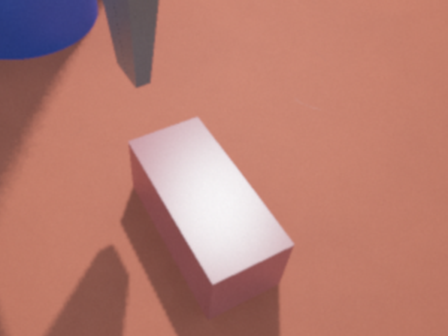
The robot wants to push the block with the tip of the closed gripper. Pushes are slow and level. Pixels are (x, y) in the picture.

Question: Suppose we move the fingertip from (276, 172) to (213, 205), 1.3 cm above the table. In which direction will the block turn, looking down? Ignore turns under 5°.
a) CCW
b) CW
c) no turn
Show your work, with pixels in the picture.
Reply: In the picture, it goes mostly left.
The center of mass is at (202, 211).
The push's line passes through the center of mass.
Pushing left, through the center of mass, slides it with almost no turn.
Answer: c
